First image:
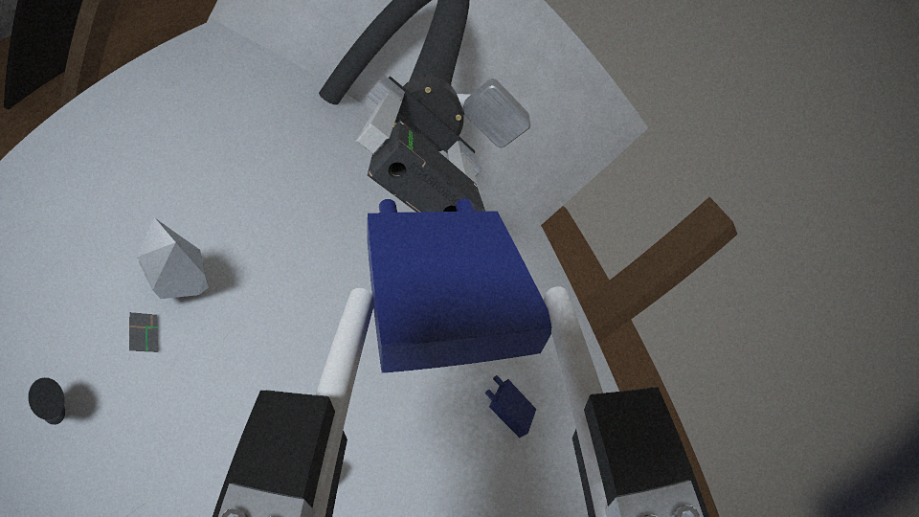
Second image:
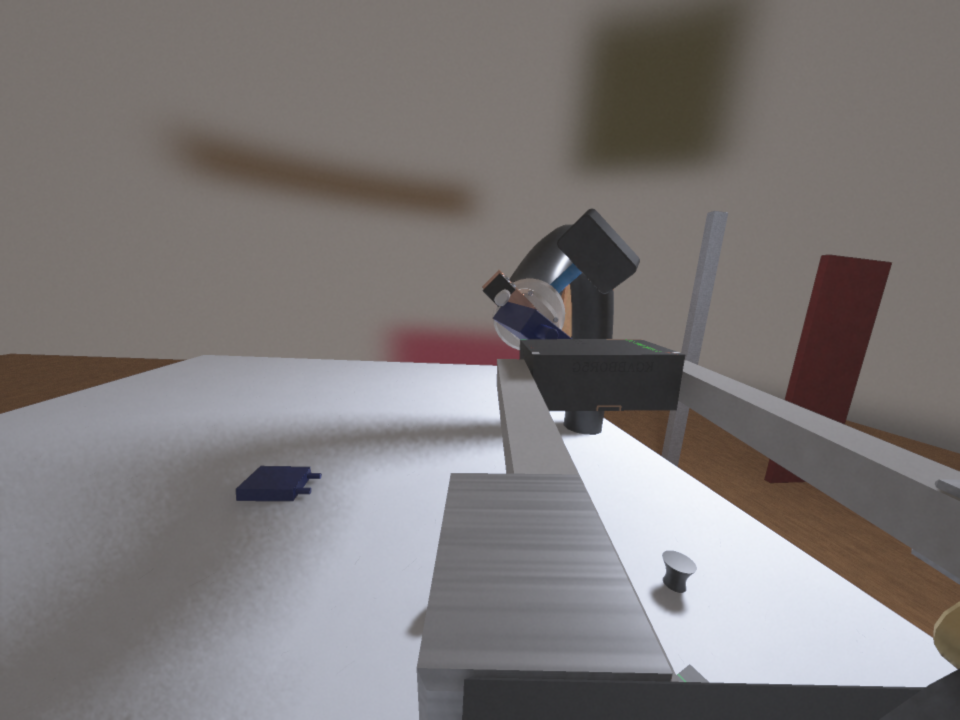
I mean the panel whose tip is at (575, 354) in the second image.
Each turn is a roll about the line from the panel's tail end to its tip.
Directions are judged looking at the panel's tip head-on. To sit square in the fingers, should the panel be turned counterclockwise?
no
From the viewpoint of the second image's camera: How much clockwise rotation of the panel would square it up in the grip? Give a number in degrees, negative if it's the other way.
10
